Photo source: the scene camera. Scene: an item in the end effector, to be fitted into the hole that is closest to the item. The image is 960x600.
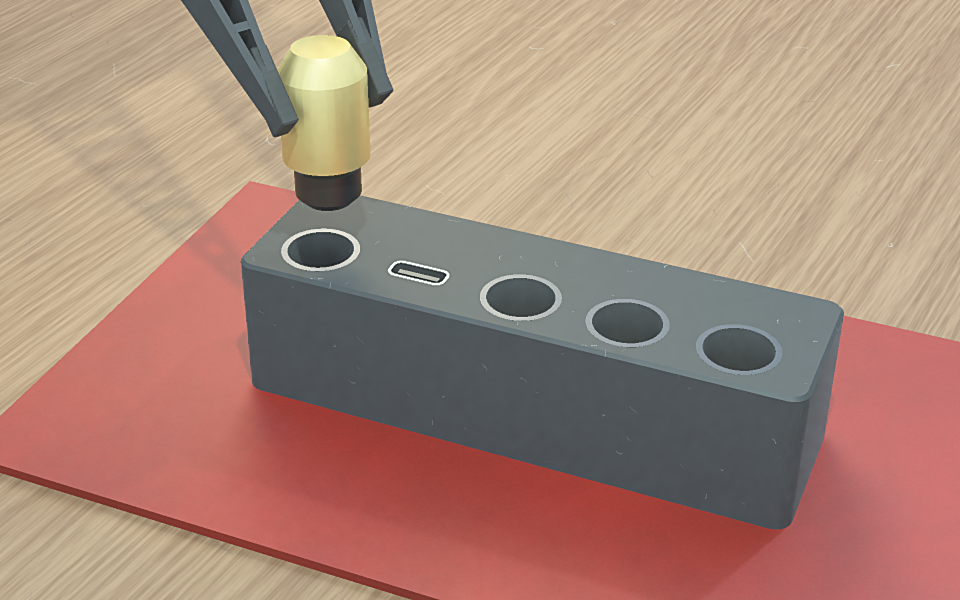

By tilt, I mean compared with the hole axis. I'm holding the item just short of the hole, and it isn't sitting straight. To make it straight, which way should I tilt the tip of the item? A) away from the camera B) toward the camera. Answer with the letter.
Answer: A
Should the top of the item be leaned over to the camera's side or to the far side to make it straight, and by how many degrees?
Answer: To the camera's side, 2 degrees.
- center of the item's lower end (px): (329, 199)
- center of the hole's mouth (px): (320, 249)
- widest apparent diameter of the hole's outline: 67 px
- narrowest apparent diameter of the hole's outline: 36 px
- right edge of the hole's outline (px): (354, 247)
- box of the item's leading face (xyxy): [306, 188, 352, 211]
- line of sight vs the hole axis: 57°
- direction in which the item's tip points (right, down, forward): [0.00, 0.85, 0.53]
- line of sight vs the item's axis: 61°
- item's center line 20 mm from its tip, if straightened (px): (325, 136)
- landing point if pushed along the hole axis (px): (331, 247)
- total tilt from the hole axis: 2°
